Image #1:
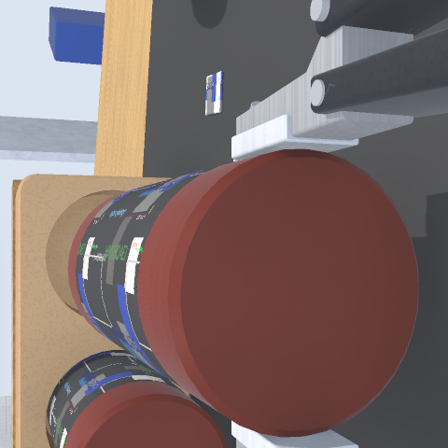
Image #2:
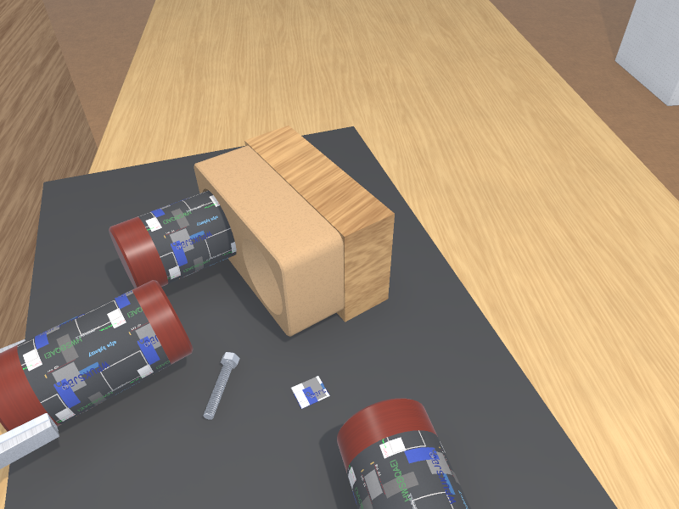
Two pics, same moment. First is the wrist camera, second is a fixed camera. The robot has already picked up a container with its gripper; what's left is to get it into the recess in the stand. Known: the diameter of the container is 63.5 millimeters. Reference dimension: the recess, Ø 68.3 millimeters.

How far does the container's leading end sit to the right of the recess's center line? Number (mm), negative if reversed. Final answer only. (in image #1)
0.7
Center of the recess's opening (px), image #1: (114, 256)
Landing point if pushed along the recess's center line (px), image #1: (115, 260)
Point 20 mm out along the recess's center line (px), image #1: (121, 257)
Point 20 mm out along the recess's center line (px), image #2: (239, 287)
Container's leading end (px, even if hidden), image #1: (147, 267)
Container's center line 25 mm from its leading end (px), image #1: (166, 270)
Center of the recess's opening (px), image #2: (261, 277)
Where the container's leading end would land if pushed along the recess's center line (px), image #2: (260, 276)
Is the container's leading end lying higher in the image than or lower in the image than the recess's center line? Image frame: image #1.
Lower
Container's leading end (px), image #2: (174, 315)
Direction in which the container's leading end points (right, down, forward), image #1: [-0.39, 0.00, 0.92]
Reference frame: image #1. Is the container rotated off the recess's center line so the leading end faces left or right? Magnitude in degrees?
4° left
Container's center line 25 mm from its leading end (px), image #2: (143, 331)
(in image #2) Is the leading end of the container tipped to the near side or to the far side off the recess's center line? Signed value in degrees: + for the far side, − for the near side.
-3
